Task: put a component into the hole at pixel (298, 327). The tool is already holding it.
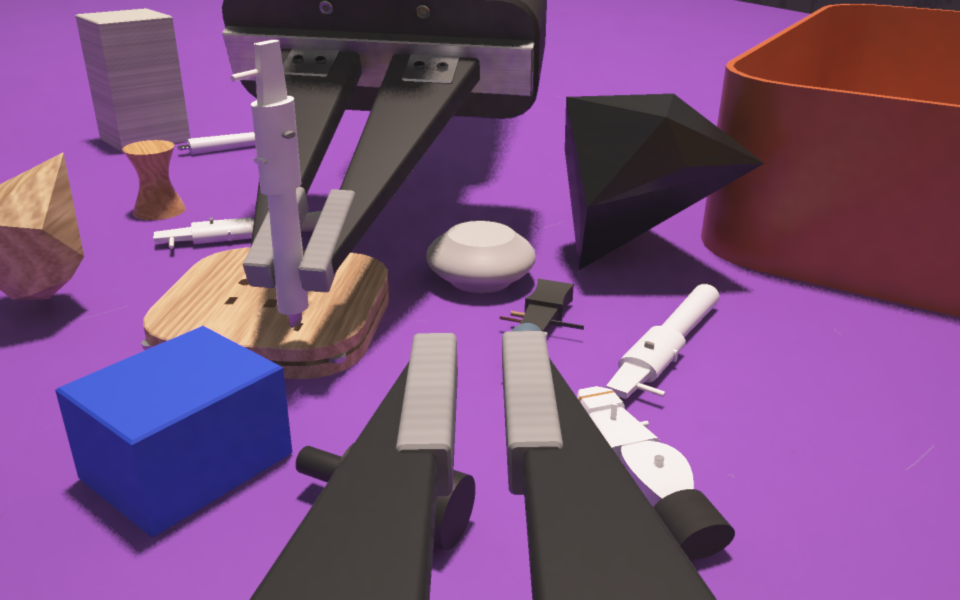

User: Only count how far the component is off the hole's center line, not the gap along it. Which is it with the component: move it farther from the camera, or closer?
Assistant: Move it farther from the camera, 9.9 mm.
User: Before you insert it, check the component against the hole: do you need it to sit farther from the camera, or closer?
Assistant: Farther
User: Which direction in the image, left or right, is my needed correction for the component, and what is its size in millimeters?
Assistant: Right, 0.8 mm
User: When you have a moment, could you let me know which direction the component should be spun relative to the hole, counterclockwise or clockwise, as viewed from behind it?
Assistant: Counterclockwise
